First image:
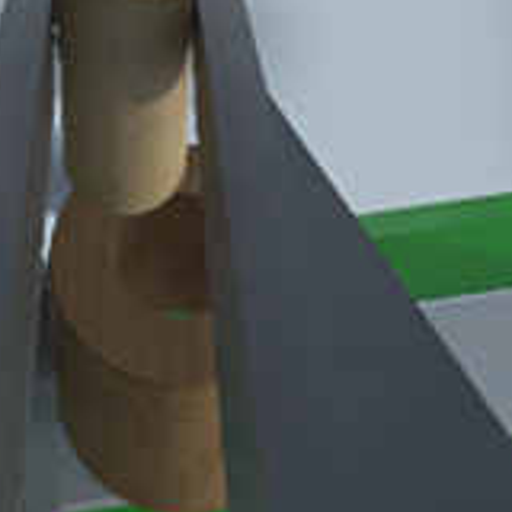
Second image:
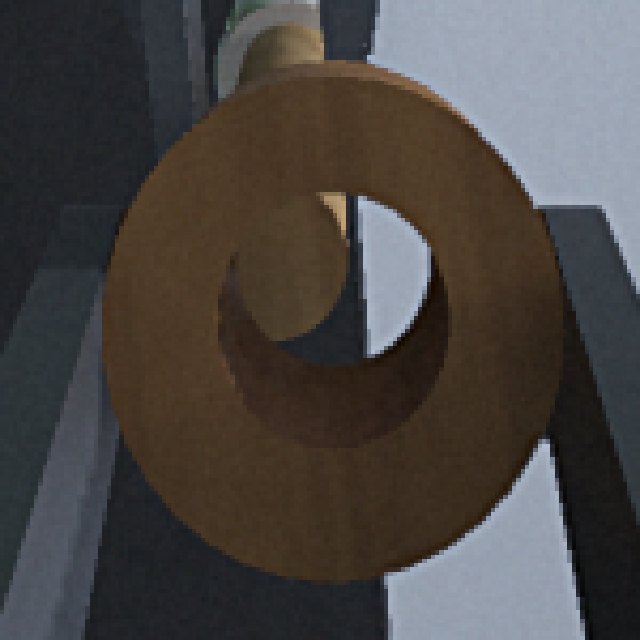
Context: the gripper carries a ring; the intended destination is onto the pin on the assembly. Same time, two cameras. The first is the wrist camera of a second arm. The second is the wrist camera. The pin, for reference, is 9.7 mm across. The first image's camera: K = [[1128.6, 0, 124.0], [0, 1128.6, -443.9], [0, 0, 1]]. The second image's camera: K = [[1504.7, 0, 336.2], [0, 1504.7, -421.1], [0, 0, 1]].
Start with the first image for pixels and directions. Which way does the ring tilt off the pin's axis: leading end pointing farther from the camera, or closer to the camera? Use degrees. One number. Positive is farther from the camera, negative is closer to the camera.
8
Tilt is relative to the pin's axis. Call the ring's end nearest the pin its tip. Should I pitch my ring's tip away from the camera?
No.
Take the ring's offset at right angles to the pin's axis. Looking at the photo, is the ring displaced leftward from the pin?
No
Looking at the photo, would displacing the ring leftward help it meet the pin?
Yes
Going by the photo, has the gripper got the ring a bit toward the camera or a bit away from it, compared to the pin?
A bit toward the camera, 2.1 mm.
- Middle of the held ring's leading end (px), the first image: (177,251)
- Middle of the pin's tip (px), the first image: (124,152)
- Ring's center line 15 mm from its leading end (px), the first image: (176,371)
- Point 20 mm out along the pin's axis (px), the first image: (124,290)
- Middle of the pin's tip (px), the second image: (268,259)
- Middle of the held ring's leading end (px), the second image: (333,259)
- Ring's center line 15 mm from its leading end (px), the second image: (333,317)
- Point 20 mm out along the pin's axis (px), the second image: (253,392)
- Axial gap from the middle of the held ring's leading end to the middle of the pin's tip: 9.6 mm
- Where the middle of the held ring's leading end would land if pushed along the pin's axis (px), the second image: (332,209)
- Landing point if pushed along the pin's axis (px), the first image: (180,181)
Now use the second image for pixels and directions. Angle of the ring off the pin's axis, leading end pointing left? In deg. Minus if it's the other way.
-1
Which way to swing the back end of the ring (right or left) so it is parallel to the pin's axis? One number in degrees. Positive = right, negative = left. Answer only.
1
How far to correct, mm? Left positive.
3.7 mm
